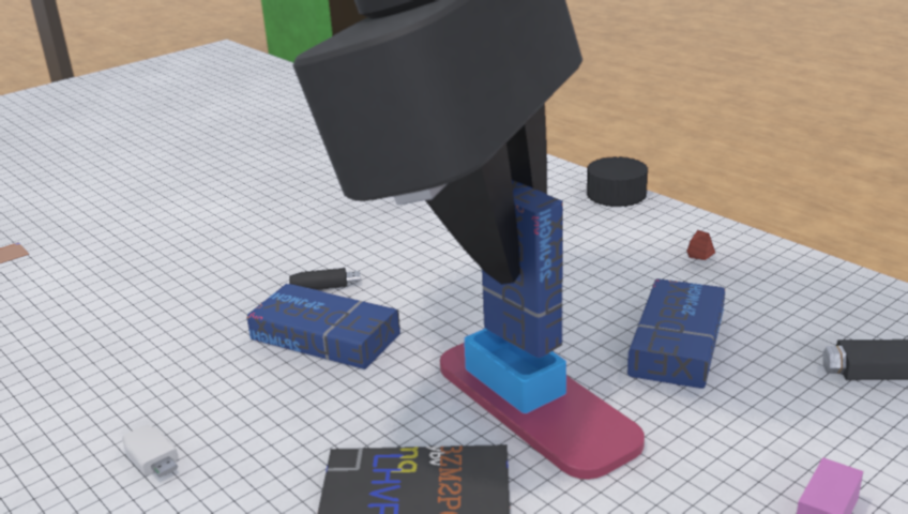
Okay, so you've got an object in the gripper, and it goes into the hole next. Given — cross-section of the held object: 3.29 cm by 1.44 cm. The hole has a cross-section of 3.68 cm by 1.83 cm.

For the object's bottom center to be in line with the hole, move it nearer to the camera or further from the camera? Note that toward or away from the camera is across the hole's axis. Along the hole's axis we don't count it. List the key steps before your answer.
Bottom at x=522, y=335, hole at x=514, y=348
Gap along the axis ≈ 9.4 mm
Pushed straight in, it lands at x=522, y=354
Its miss has a component of 6.2 px nearer to the camera
Scale that way ≈ 1.37 px/mm
Offset = 6.2 / 1.37 = 4.5 mm
Answer: further

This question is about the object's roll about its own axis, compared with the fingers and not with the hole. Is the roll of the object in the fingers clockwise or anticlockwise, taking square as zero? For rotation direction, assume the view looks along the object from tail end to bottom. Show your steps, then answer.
Across its bottom, its midline runs from x=509, y=342 to x=535, y=328
Square in the fingers, that would run from x=516, y=344 to x=528, y=326
So it's rolled about 26° clockwise
Answer: clockwise

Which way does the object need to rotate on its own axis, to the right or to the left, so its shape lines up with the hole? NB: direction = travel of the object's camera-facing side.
left

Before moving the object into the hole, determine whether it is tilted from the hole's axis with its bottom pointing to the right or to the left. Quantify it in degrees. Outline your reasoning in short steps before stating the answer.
Bottom at x=522, y=335
50 mm back along its center line: x=520, y=224
If it were straight, that would be at x=520, y=224
The difference has a component of 0.3 px to the left
At about 2.65 px/mm, that's 0.3 / 2.65 = 0.1 mm
Its tail end leans asin(0.1 / 50) = 0° that way
Answer: 0°

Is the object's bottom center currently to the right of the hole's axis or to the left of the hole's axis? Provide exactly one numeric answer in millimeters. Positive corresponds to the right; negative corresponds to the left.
+3.5

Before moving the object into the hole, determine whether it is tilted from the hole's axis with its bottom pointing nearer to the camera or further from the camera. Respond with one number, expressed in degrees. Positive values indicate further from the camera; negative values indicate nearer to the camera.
0
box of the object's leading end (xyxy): [481, 313, 564, 358]
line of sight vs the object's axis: 57°
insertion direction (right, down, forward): [0.05, 0.88, 0.48]
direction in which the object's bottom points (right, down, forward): [0.05, 0.88, 0.48]
